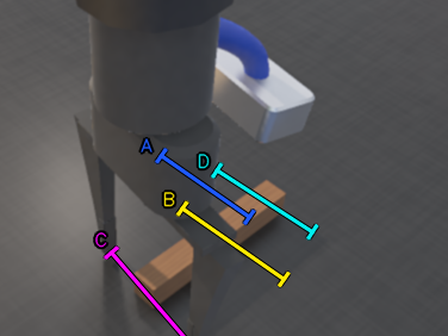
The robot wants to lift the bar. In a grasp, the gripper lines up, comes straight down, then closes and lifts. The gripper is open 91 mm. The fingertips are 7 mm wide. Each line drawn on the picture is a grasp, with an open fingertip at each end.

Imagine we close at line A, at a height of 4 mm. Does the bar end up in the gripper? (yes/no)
no
